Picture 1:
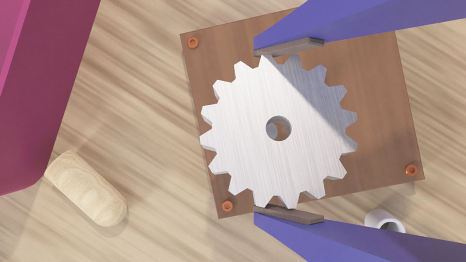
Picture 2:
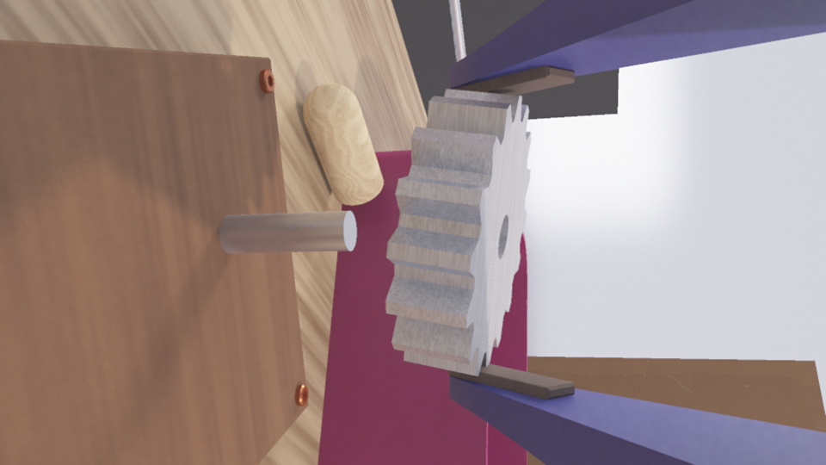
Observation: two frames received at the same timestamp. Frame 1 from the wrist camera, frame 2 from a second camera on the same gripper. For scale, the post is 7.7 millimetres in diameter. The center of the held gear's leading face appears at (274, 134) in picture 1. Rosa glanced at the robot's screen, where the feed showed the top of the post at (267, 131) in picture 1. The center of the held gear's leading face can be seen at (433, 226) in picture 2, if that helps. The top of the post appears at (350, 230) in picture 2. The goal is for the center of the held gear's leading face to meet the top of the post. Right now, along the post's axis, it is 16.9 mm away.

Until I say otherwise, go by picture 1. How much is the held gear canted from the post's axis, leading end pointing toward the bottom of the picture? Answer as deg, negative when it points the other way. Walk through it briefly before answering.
Leading end at (274, 134)
10 mm back along its center line: (277, 129)
If it were straight, that would be at (276, 135)
The difference has a component of 5.4 px toward the top of the picture
At about 3.11 px/mm, that's 5.4 / 3.11 = 1.7 mm
Its rear end leans asin(1.7 / 10) = 10° that way, so its leading end points toward the bottom of the picture
Answer: +10

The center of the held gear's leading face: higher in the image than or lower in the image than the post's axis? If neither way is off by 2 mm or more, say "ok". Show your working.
Leading end at (274, 134), post at (267, 131)
Gap along the axis ≈ 16.9 mm
Pushed straight on, it lands at (273, 132)
Its miss has a component of 0.9 px toward the bottom of the picture
Scale that way ≈ 2.58 px/mm
Offset = 0.9 / 2.58 = 0.3 mm
Answer: ok

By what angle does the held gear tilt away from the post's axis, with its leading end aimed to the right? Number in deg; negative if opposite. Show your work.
Leading end at (274, 134)
10 mm back along its center line: (277, 129)
If it were straight, that would be at (276, 135)
The difference has a component of 1.7 px to the right
At about 3.13 px/mm, that's 1.7 / 3.13 = 0.5 mm
Its rear end leans asin(0.5 / 10) = 3° that way, so its leading end points to the left
Answer: -3

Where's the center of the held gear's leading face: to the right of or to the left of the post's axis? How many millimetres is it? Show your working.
Leading end at (274, 134), post at (267, 131)
Gap along the axis ≈ 16.9 mm
Pushed straight on, it lands at (273, 132)
Its miss has a component of 5.6 px to the right
Scale that way ≈ 2.59 px/mm
Offset = 5.6 / 2.59 = 2.2 mm
Answer: 2.2 mm right
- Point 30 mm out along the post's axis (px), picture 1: (269, 134)
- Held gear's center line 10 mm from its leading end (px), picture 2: (486, 234)
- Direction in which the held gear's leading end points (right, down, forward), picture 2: [-0.95, -0.15, 0.29]
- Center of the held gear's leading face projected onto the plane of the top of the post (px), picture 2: (346, 229)

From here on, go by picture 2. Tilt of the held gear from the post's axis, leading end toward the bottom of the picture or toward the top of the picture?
Up
